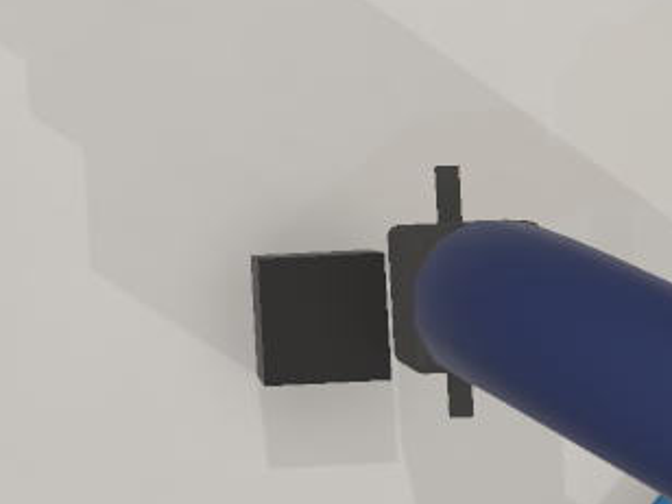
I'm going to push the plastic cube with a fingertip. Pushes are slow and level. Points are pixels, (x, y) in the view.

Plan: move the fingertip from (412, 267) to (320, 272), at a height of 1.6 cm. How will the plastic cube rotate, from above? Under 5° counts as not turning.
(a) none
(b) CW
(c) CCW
c

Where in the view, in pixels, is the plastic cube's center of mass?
(319, 315)
